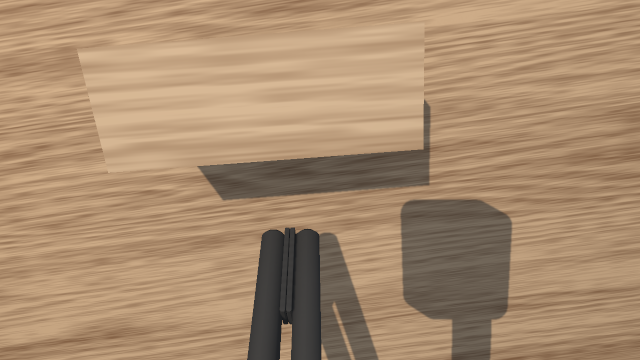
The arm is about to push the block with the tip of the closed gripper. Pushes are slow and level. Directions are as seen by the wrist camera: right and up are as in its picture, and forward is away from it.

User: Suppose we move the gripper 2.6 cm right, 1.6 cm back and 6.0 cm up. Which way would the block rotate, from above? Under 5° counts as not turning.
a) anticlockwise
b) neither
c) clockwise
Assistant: a
